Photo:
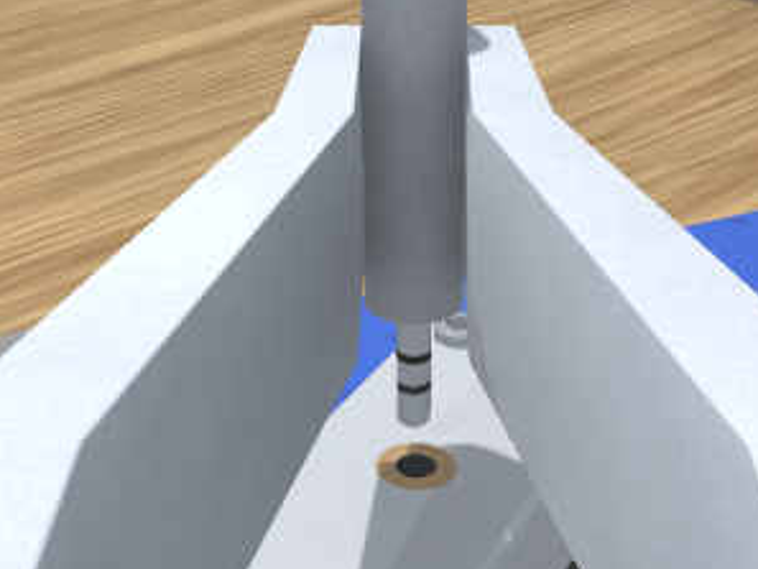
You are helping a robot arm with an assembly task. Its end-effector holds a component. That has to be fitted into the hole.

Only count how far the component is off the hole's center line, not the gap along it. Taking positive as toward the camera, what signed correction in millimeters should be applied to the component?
+3.3 mm
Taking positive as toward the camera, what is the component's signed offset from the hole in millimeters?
-3.3 mm
